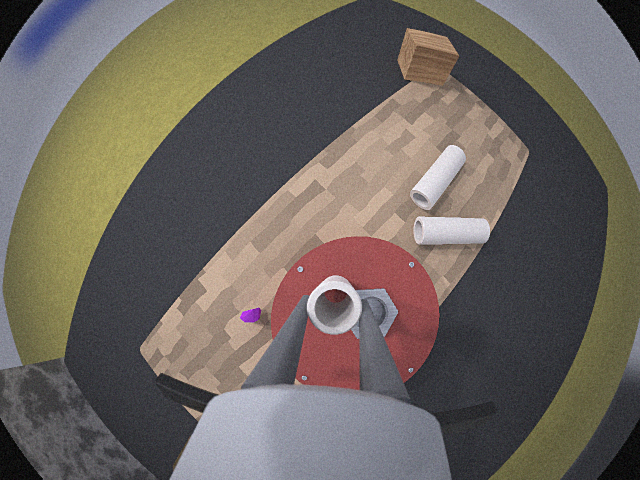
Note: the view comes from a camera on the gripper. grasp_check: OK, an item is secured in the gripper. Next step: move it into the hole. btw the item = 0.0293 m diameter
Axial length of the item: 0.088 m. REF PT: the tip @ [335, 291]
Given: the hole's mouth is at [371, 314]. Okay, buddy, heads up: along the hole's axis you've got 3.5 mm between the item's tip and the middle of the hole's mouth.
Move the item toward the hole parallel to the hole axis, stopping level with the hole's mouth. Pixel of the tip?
[335, 291]
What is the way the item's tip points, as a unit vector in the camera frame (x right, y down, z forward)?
[0.08, 0.12, 0.99]
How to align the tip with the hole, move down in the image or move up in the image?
down
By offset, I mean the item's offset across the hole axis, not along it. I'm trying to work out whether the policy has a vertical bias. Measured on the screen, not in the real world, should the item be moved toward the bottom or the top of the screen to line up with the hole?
Bottom
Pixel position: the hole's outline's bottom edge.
[370, 329]
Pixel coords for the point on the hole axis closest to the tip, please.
[371, 314]
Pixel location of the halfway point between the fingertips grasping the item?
[335, 300]
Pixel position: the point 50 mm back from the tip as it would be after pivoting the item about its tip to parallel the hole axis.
[338, 297]
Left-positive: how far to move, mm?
-33.4 mm
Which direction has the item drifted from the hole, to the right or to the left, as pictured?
It has drifted to the left.
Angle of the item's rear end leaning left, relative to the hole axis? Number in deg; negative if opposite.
+3
